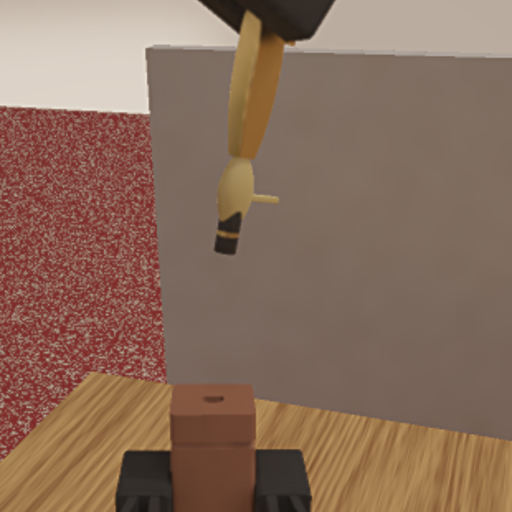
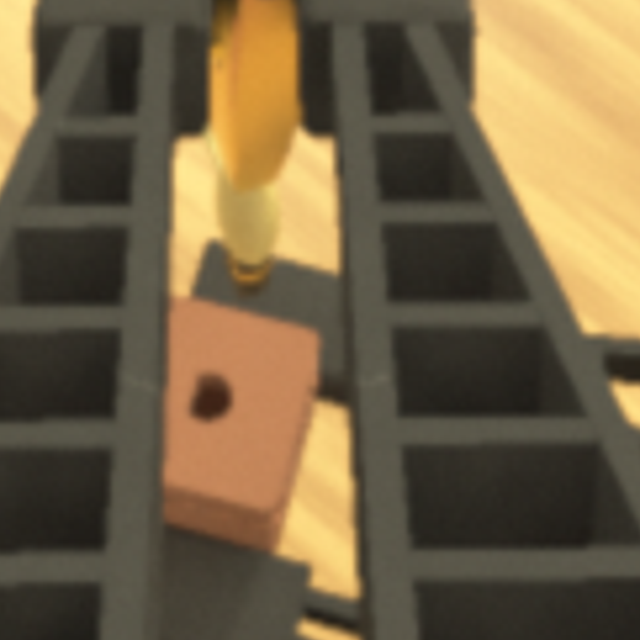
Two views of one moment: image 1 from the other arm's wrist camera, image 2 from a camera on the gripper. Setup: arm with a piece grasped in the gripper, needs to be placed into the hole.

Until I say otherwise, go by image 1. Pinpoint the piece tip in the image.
(224, 252)
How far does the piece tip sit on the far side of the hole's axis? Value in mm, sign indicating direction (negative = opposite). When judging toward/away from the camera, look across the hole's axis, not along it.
-3
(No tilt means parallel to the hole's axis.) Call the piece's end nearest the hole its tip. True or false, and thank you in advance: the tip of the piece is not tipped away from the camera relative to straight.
True
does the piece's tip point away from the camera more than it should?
no
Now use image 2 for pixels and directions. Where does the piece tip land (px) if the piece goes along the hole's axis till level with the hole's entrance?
(247, 381)
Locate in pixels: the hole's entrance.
(207, 397)
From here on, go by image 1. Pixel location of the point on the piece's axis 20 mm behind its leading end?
(245, 132)
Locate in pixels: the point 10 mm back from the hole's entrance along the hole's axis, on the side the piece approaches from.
(212, 349)
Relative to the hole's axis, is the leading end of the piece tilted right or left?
Left
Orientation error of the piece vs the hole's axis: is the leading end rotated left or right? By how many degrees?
10° left
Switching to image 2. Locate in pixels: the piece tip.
(245, 276)
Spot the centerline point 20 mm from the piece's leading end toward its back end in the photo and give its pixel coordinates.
(249, 139)
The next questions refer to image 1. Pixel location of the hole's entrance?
(212, 398)
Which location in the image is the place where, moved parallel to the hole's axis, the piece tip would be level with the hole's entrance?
(224, 404)
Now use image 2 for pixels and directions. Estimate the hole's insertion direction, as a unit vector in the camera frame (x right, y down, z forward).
[0.00, 0.47, 0.89]
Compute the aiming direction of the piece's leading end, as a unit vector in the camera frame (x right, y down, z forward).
[-0.02, 0.61, 0.79]
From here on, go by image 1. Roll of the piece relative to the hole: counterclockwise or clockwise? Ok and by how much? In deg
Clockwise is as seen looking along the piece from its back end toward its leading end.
36° counterclockwise
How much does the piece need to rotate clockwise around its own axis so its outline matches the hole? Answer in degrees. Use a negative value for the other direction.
36
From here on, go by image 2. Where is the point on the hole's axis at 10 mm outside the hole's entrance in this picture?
(205, 364)
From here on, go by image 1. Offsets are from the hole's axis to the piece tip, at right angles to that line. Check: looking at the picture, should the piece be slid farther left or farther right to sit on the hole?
Farther left
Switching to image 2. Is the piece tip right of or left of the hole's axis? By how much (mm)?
3 mm right
